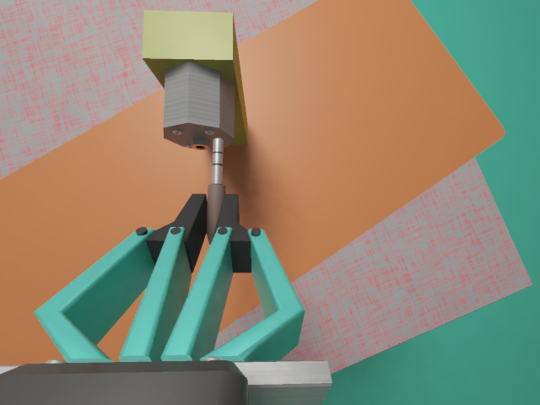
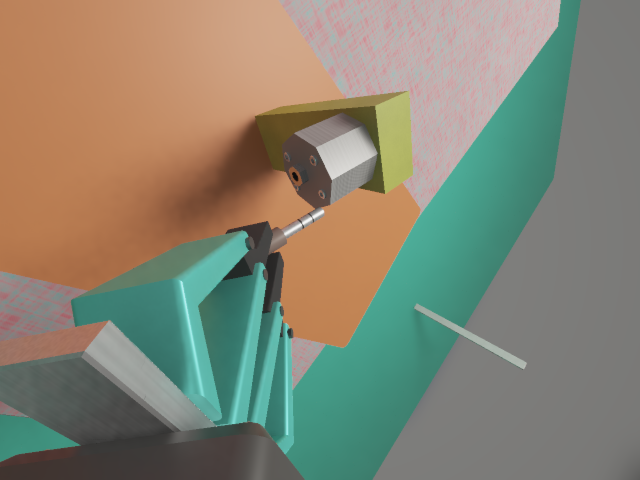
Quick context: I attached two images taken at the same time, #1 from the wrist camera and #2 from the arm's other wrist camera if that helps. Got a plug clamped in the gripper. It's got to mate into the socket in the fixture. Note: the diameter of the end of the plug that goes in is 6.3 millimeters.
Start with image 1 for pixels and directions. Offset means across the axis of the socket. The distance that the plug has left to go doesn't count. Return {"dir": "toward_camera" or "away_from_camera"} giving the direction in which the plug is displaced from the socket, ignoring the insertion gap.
{"dir": "toward_camera"}
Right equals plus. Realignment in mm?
-11.8 mm
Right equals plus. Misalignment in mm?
11.8 mm
